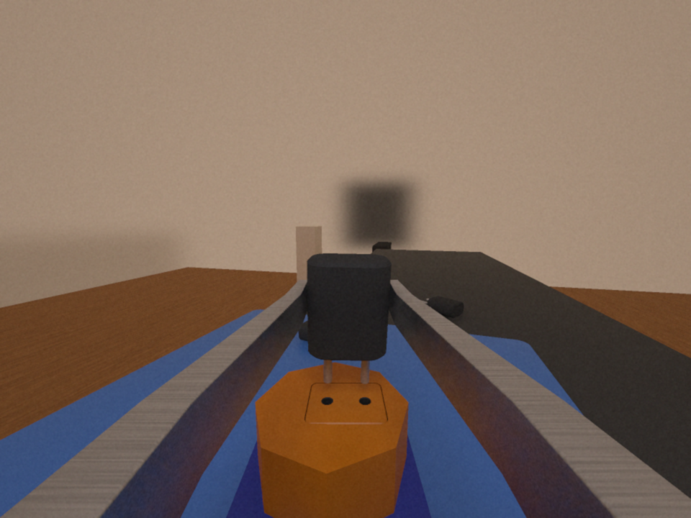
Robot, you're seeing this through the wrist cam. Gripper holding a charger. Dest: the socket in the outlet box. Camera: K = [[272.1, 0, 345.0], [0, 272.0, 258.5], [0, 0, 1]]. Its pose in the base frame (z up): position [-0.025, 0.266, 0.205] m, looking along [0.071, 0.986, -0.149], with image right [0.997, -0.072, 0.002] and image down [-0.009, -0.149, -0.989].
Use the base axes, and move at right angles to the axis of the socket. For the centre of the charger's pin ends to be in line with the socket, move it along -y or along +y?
-y
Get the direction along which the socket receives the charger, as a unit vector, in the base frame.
[0.00, 0.00, -1.00]
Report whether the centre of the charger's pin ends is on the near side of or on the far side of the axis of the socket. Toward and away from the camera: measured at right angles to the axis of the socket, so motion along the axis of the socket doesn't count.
Far side
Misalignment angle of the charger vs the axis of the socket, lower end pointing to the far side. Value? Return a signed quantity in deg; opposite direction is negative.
5
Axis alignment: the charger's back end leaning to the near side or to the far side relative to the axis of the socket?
Near side
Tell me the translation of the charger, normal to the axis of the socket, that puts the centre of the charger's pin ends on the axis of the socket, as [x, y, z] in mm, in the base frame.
[-0.4, -4.2, 0.0]
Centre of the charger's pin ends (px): [346, 381]
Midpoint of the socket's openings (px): [346, 401]
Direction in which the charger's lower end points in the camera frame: [-0.02, 0.97, 0.23]
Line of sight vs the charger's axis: 52 degrees
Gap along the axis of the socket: 8 mm
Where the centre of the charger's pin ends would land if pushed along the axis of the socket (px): [346, 395]
